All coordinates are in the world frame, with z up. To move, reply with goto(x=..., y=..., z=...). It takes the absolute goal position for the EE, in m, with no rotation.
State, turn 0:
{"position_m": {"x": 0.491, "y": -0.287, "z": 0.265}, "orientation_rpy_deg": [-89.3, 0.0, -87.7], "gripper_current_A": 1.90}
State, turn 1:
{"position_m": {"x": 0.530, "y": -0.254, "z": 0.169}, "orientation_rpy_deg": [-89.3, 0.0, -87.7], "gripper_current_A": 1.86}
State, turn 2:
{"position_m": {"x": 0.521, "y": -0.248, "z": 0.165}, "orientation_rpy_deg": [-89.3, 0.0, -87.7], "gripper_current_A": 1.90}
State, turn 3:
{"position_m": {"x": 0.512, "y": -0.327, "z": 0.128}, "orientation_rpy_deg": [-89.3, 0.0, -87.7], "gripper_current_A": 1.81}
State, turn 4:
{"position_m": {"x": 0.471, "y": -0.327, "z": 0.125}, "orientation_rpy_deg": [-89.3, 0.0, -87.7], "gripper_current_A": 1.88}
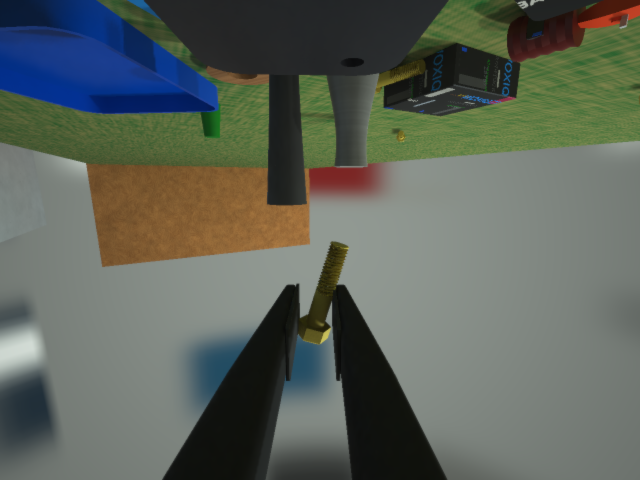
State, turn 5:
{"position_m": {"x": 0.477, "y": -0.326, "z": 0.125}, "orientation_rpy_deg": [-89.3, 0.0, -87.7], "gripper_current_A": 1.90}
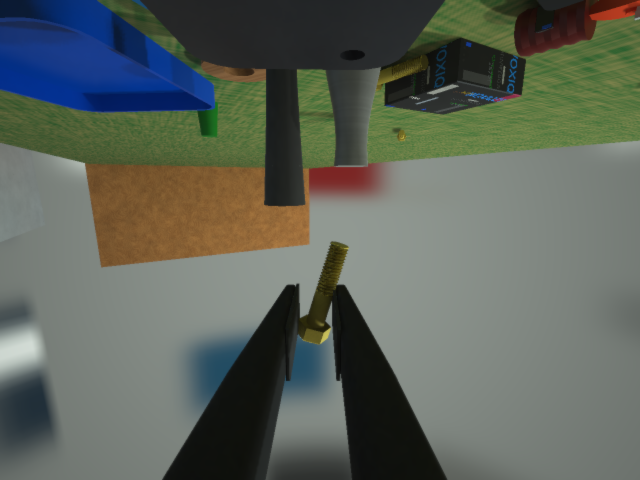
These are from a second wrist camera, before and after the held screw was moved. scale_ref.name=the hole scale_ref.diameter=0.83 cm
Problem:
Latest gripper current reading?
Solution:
1.90 A
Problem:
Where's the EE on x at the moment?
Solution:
0.477 m
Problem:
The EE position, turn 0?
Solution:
{"x": 0.491, "y": -0.287, "z": 0.265}
